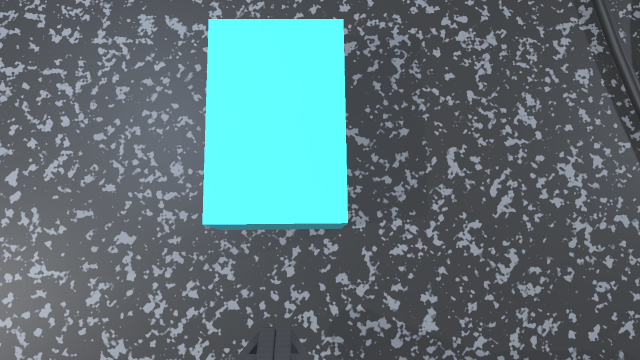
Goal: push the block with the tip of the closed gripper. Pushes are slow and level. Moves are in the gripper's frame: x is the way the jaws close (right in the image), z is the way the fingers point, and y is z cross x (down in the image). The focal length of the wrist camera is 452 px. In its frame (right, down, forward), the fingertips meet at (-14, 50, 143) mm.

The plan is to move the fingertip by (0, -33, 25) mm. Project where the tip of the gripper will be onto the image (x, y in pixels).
(279, 206)

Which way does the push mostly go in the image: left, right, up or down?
up

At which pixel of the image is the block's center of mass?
(279, 130)

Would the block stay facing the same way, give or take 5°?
Yes.
